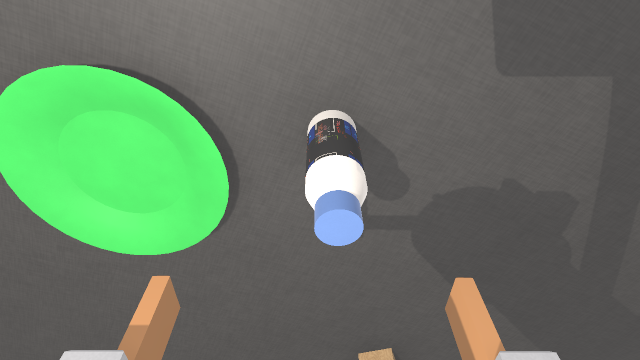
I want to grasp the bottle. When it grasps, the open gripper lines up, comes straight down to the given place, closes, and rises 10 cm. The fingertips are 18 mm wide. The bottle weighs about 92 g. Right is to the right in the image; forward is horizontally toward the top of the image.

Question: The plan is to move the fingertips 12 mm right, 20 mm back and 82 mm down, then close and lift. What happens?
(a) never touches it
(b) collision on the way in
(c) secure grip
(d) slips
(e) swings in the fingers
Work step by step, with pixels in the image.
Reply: Open fingertips: (249, 196) and (420, 198)
Their height above the table: 99 mm
Way in: clear.
The fingers overlap it by 18 mm from their tips.
Width at the pads: 27 mm
Once gripped, the pads press on it head-on.
Weight: about 92 g
Center of mass: (334, 166), 7 mm horizontally from the middle of where it's gripped
The pads can hold that.
Answer: c

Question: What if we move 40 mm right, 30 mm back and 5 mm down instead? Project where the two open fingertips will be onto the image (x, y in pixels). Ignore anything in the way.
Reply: (288, 324) and (522, 325)

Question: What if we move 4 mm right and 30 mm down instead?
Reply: (207, 233) and (437, 234)

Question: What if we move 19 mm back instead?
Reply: (187, 319) and (439, 320)
